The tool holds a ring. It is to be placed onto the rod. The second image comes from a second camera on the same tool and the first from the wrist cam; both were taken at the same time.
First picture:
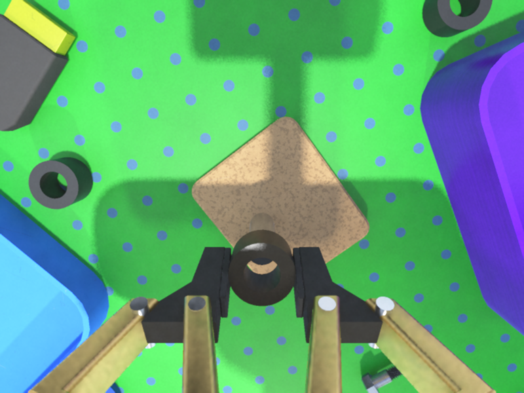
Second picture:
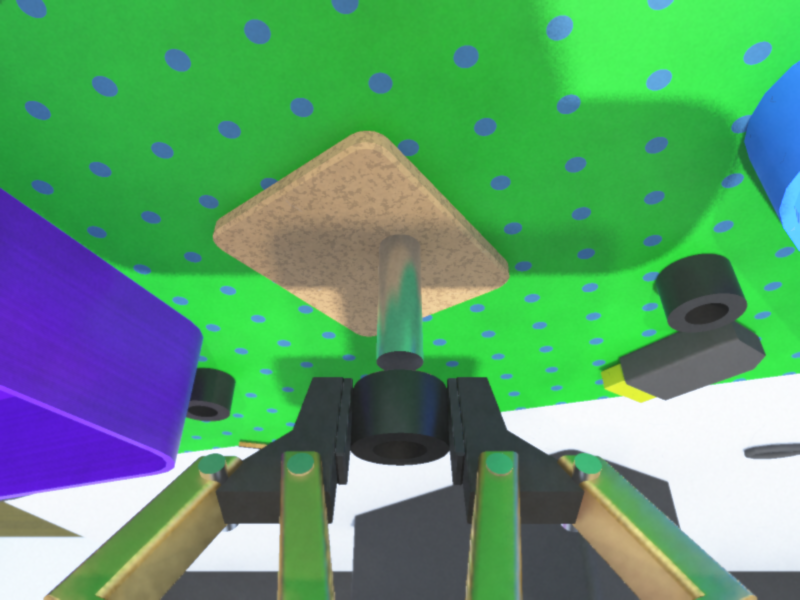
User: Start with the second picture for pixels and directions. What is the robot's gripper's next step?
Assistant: It's lined up and straight, so guide it straight on.
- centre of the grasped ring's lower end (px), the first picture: (261, 258)
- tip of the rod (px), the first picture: (262, 251)
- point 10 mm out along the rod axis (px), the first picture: (262, 262)
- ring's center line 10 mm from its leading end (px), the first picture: (261, 270)
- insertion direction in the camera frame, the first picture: [0.00, -0.21, 0.98]
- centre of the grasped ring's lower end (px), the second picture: (400, 389)
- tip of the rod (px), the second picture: (399, 362)
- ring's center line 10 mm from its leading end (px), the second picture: (400, 434)
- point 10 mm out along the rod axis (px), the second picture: (399, 404)
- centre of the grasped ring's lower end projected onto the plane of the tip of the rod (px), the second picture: (400, 362)
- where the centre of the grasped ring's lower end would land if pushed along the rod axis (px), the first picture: (261, 251)

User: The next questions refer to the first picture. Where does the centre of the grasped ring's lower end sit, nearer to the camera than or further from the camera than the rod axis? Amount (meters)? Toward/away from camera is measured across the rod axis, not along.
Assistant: 0.0001 m further

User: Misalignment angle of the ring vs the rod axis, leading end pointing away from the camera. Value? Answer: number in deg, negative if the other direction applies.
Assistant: 0

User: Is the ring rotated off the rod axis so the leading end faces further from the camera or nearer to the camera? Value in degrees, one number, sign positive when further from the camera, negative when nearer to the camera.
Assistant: 0
